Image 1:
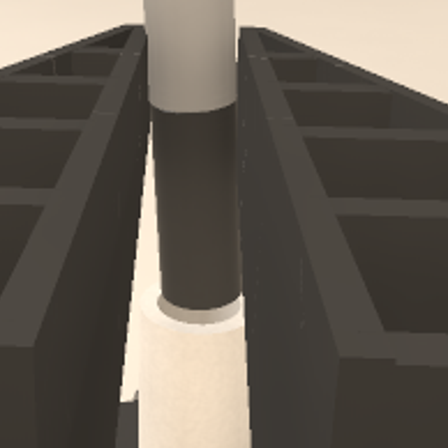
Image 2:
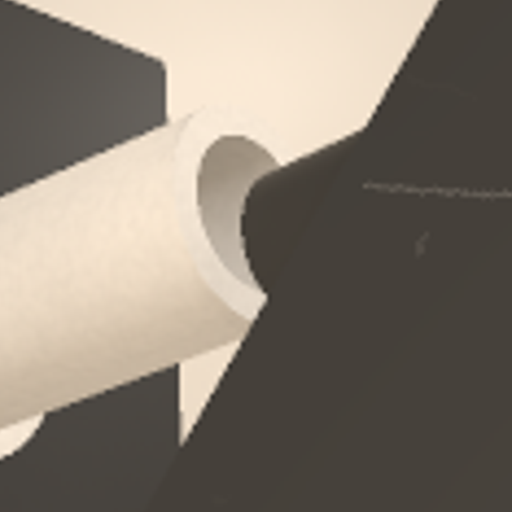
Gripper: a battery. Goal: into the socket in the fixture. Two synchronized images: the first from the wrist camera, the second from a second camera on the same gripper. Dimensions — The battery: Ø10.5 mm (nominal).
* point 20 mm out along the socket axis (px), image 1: (203, 163)
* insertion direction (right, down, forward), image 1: [-0.02, 0.95, 0.30]
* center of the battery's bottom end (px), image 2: (293, 247)
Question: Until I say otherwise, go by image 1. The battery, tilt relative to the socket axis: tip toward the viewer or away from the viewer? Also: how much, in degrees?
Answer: 2° away
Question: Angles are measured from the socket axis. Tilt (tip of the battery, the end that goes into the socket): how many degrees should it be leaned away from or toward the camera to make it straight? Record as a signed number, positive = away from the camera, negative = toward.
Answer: -2°
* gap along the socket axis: 4.0 mm
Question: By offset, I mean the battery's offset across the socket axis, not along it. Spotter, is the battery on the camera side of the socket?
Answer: Yes
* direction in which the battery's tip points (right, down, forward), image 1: [0.05, 0.95, 0.32]
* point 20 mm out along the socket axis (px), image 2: (488, 115)
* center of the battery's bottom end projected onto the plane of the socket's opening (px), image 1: (201, 318)
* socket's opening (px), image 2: (251, 211)
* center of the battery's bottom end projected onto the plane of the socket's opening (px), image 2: (246, 265)
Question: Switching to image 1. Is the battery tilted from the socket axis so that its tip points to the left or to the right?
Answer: right
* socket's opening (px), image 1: (199, 302)
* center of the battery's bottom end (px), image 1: (202, 291)
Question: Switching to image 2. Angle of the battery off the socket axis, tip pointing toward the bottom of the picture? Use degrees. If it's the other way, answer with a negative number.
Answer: 2
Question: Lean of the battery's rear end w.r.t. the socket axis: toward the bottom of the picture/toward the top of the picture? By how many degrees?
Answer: 2° up
